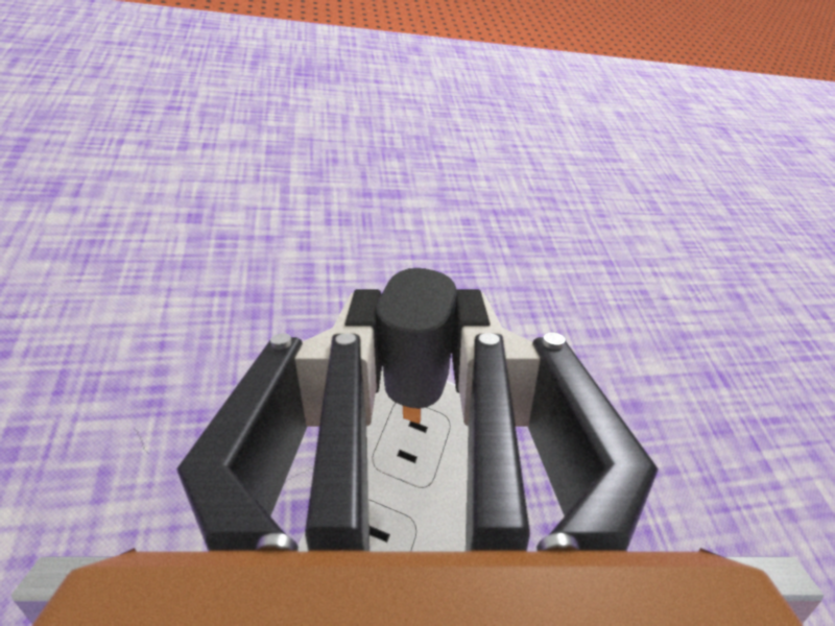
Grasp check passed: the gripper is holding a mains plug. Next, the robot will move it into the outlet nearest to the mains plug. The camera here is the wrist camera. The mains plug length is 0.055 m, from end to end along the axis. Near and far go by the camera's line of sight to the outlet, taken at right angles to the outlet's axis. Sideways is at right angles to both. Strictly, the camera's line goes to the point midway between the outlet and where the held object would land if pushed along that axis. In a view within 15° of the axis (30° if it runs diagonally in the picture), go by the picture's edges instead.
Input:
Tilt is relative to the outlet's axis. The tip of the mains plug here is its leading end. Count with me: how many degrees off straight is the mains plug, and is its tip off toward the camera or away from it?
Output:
5 degrees, toward the camera.
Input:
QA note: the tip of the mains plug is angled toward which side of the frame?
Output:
Right
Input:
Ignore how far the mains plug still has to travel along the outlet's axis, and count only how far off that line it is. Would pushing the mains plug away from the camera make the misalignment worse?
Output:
Yes
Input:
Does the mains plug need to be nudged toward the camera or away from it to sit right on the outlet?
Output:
Toward it
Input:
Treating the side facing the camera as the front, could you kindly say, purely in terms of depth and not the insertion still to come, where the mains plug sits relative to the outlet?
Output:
Behind it
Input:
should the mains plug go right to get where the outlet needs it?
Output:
yes
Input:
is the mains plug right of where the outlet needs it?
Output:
no
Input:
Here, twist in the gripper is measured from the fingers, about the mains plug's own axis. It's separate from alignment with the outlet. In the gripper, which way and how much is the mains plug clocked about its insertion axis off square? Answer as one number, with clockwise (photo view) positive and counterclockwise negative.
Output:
17°
